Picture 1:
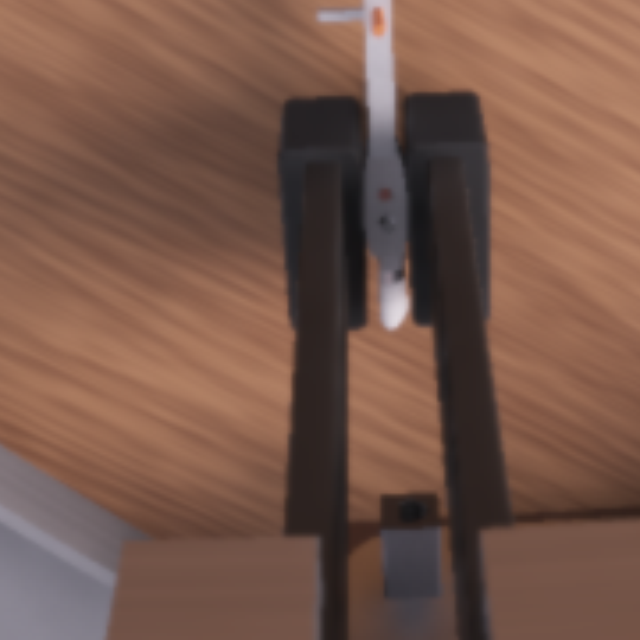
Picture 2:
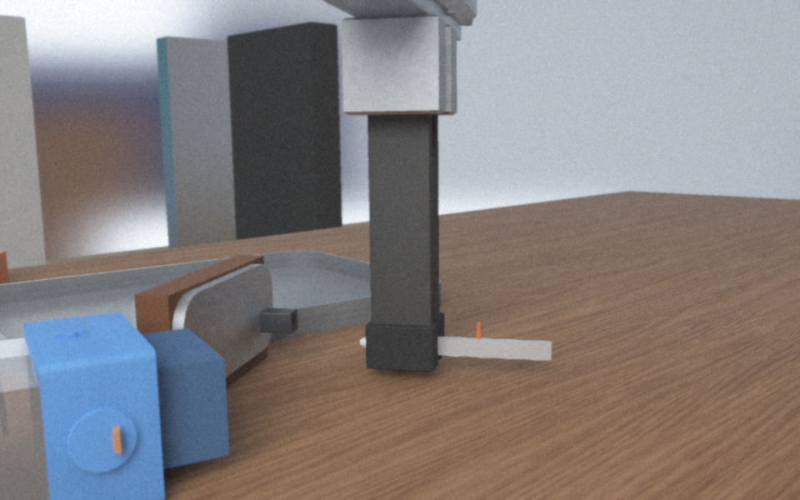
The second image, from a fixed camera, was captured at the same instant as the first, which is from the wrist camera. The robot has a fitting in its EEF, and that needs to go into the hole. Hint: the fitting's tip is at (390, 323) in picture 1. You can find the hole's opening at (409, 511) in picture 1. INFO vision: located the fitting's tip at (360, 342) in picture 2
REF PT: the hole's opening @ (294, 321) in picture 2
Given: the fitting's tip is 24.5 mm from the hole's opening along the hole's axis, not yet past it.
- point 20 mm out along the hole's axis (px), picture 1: (405, 384)
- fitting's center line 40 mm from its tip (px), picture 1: (378, 26)
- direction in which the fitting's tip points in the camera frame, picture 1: [0.03, 0.91, 0.40]
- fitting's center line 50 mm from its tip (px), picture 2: (498, 348)
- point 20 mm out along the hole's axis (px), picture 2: (346, 323)
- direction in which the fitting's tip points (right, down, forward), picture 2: [-0.98, -0.02, 0.21]
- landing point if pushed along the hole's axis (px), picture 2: (296, 339)
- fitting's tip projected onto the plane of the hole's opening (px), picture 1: (396, 478)

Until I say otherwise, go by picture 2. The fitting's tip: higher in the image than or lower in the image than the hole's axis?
lower

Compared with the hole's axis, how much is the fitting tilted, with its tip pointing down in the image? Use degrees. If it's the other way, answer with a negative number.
0.0

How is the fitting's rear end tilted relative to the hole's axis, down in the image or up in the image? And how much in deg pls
0.0°

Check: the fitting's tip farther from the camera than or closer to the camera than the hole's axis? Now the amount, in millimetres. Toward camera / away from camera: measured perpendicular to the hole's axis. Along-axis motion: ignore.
farther, 3.4 mm

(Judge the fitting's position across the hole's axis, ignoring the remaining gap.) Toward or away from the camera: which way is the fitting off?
Away from the camera

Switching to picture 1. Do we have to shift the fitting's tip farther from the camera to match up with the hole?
no

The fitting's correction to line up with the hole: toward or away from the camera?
Toward
